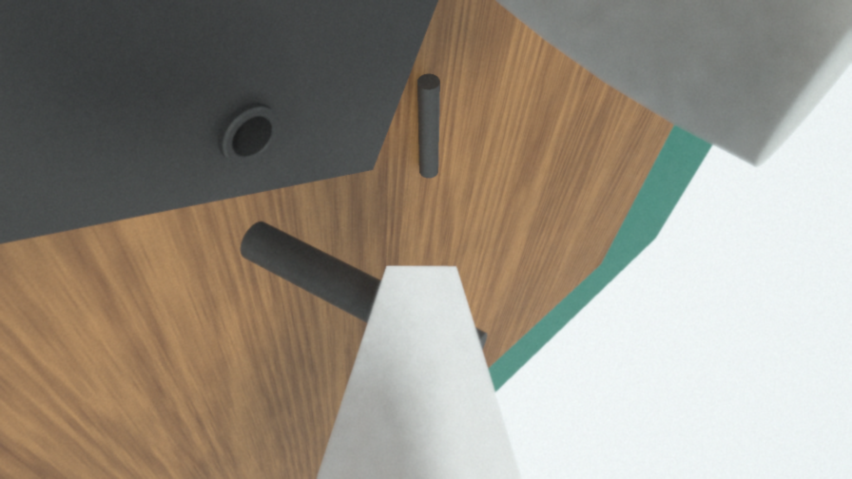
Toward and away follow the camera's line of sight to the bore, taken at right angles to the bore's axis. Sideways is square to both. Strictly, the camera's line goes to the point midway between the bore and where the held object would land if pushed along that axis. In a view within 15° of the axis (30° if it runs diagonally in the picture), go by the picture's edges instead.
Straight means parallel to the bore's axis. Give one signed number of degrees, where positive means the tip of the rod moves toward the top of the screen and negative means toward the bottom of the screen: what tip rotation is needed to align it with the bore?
15
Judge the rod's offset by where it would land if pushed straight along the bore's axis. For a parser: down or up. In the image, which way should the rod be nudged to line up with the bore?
up
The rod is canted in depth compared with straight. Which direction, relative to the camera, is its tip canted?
Toward the camera
